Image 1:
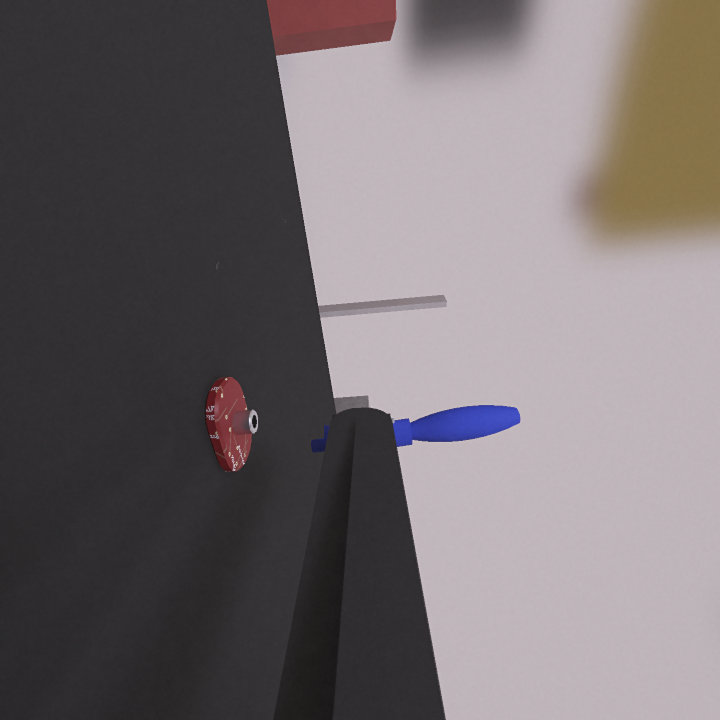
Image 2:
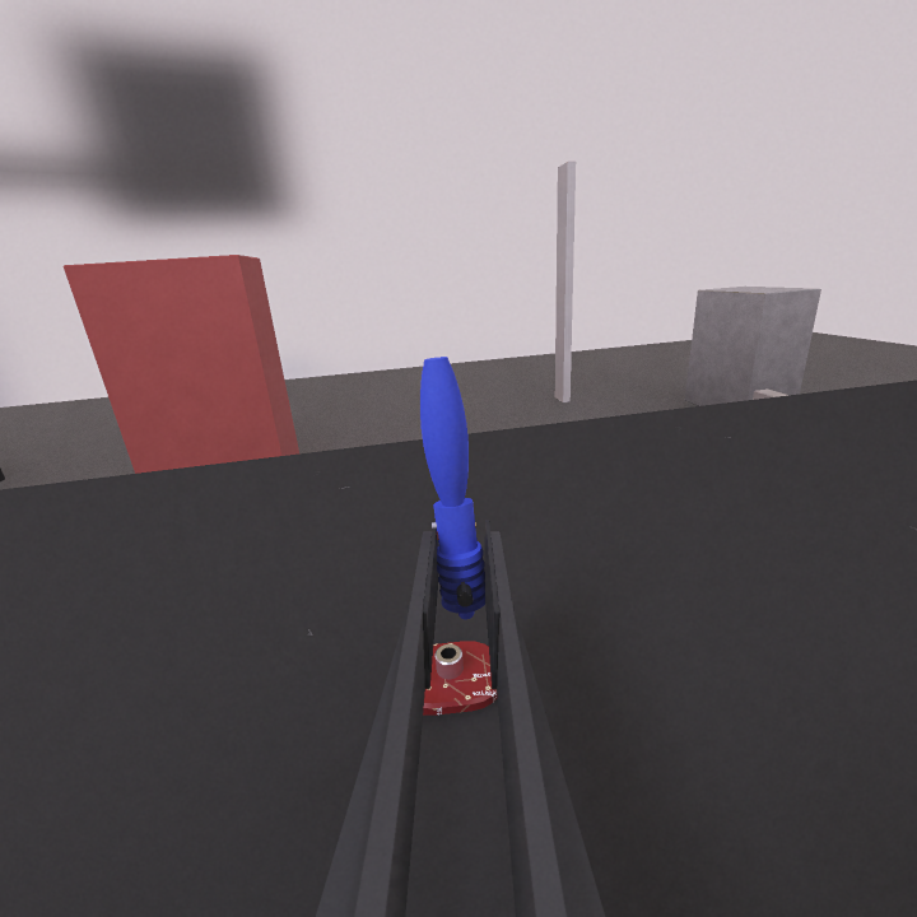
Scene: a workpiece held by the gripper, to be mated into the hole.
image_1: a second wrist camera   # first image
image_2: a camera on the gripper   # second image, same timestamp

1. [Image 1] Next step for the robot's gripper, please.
Swing the workpiece's rear end 5° toward the bottom of the picture and 3° to the near side, pivoting on its leading end. Move the workpiece 9 mm toward the top of the picture and 3 mm to the far side. Then push it straight in.
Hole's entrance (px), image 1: [254, 421]
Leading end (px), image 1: [312, 446]
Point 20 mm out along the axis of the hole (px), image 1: [313, 417]
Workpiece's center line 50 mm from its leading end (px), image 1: [468, 422]
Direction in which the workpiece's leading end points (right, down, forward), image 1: [-0.99, 0.15, 0.00]
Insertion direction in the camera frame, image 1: [-1.00, 0.08, 0.06]
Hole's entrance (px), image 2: [448, 653]
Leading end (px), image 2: [466, 615]
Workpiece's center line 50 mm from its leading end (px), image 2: [444, 427]
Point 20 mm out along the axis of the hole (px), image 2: [443, 596]
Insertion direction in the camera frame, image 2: [0.06, 0.93, 0.37]
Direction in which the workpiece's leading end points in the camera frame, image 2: [0.11, 0.95, 0.29]
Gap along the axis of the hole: 20 mm
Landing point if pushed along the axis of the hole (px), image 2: [470, 672]
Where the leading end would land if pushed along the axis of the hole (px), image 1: [251, 450]
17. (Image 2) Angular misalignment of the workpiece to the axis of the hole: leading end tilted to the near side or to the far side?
Near side
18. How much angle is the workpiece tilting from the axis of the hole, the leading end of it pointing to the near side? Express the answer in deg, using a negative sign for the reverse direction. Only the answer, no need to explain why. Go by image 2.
5
